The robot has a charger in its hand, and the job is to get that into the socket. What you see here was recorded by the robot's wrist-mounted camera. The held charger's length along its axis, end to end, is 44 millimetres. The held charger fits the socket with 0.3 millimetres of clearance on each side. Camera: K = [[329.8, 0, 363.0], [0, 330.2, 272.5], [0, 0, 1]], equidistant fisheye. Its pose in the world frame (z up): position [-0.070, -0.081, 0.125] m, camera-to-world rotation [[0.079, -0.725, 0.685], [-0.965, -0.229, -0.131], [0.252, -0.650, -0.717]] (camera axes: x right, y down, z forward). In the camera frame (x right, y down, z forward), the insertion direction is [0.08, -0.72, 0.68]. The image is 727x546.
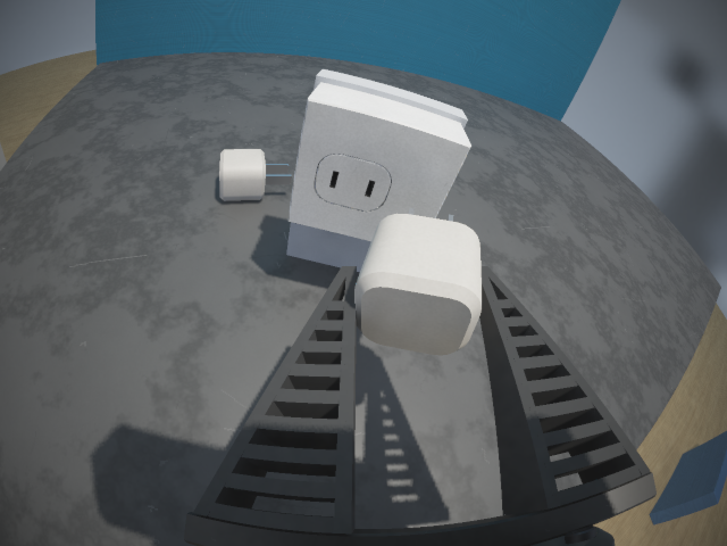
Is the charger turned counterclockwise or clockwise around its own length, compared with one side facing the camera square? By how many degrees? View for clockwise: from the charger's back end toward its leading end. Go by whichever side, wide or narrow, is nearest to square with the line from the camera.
1° clockwise

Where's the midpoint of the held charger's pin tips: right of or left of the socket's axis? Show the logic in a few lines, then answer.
Leading end at (430, 219), socket at (352, 184)
Gap along the axis ≈ 11.4 mm
Pushed straight in, it lands at (428, 199)
Its miss has a component of 76.7 px right
Scale that way ≈ 2.89 px/mm
Offset = 76.7 / 2.89 = 26.5 mm
So: Right

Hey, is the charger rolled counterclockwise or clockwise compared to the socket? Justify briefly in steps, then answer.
Across its leading end, its midline runs from (409, 215) to (451, 222)
Matched to the socket, that would run from (410, 211) to (450, 226)
So it's rolled about 15° counterclockwise
So: Counterclockwise

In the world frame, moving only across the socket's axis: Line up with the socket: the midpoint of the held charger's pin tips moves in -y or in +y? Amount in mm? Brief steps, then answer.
Move right ≈ -26.6 mm, along [0.00, -0.96, 0.28]
Move away from the camera ≈ -5.3 mm, along [0.00, -0.28, -0.96]
y: -26.6 × -0.96 + -5.3 × -0.28 = 27.0 mm
So: 27.0 mm +y

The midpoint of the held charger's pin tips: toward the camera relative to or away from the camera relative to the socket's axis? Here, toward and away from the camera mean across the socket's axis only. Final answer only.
Away

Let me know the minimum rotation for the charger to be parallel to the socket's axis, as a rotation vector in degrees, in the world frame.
[0, 0, 10]

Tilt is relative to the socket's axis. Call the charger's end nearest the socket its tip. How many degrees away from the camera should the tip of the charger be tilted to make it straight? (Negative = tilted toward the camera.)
-3°

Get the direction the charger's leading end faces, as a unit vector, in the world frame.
[0.99, -0.17, 0.00]

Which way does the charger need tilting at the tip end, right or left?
Left

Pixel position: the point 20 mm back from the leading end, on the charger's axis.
(424, 258)

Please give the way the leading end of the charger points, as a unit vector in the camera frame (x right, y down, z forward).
[0.24, -0.67, 0.70]

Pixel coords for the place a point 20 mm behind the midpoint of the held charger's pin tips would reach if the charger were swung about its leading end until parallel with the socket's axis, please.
(435, 262)

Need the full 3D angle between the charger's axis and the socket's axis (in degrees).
10
